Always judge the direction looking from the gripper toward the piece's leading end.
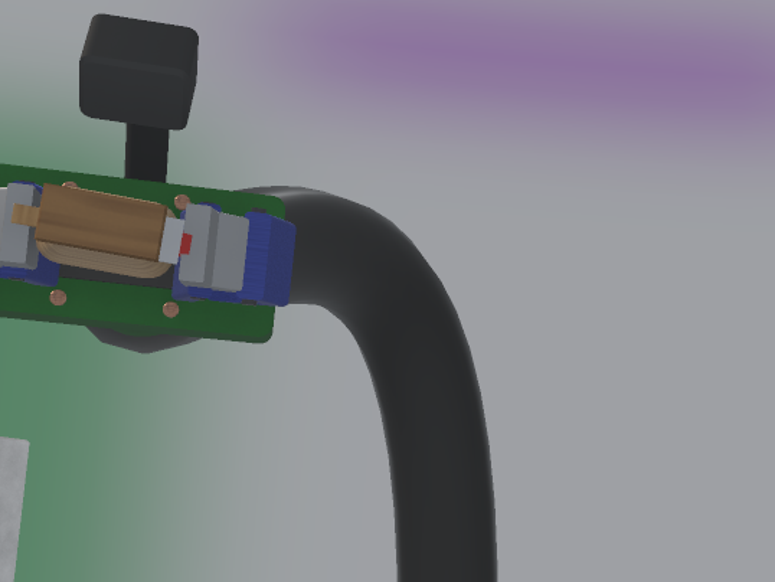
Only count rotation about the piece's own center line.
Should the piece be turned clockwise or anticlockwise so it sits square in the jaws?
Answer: Clockwise
